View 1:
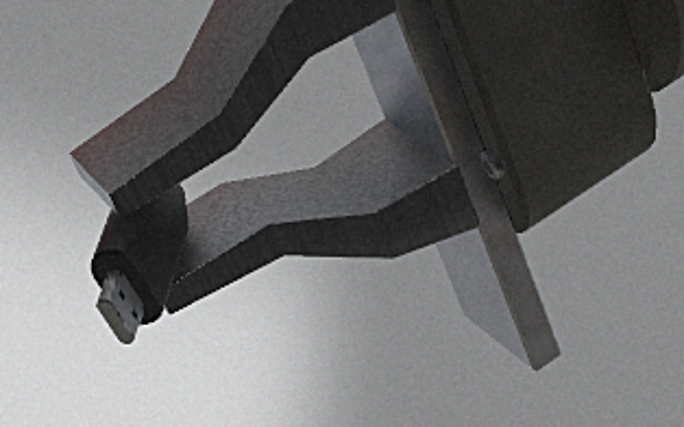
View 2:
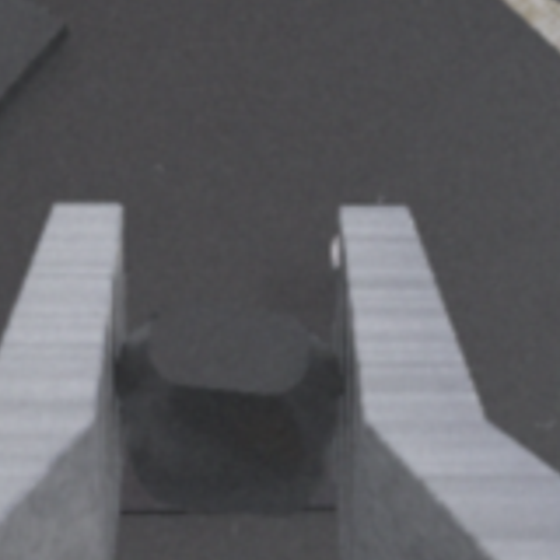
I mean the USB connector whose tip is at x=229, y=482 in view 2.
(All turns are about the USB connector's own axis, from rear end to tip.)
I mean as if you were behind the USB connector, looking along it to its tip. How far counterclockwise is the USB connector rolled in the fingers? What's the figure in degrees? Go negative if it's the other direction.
-6
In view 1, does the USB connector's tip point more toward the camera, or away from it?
toward
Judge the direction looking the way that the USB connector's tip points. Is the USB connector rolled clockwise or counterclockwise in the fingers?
clockwise
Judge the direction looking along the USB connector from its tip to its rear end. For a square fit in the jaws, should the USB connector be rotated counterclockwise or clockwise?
clockwise
